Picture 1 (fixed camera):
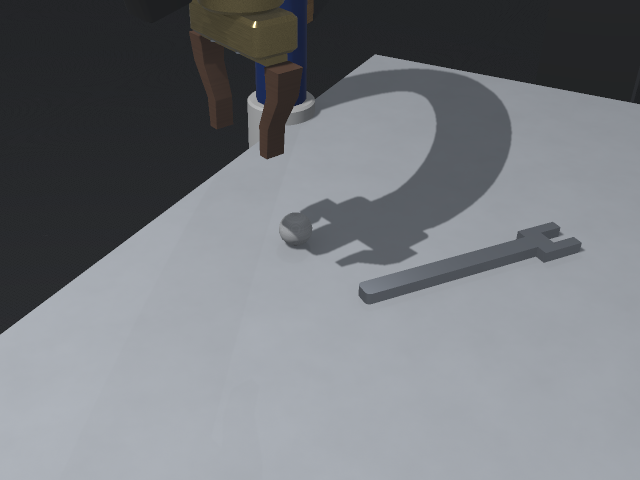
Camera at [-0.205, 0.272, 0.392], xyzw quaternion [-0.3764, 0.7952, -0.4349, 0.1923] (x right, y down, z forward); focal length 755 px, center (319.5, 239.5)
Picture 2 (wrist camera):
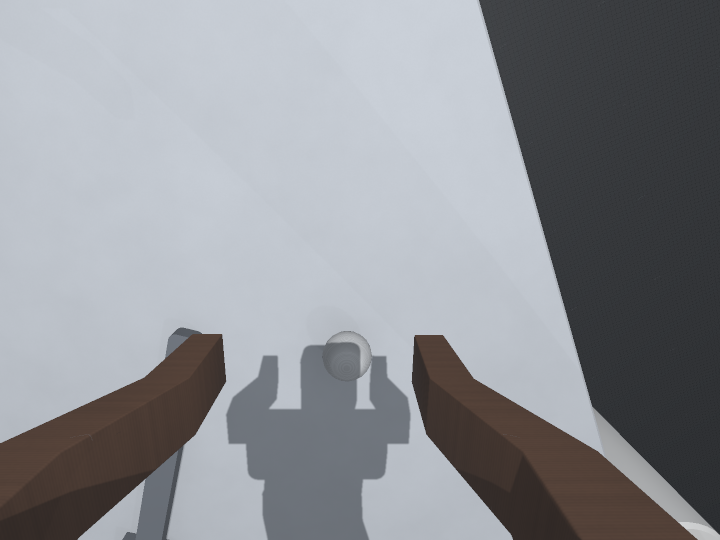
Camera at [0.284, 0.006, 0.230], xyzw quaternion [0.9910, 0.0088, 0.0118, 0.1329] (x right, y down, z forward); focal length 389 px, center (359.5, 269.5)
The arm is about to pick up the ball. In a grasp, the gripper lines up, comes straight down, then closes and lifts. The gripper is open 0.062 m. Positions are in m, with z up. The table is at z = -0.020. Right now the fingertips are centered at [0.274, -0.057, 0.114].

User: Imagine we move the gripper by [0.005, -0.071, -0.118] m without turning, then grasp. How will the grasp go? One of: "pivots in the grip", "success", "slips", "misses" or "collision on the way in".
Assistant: success

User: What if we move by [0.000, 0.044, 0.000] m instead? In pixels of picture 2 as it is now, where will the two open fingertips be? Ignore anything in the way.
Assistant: [213, 226] and [421, 228]

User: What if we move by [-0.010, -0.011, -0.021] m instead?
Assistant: [217, 357] and [377, 358]

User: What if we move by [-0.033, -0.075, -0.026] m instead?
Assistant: [179, 482] and [320, 481]

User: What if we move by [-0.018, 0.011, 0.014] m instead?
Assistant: [143, 348] and [361, 349]

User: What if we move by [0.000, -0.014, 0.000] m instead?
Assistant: [227, 396] and [410, 396]

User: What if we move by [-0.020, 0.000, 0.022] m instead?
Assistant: [124, 396] and [352, 397]
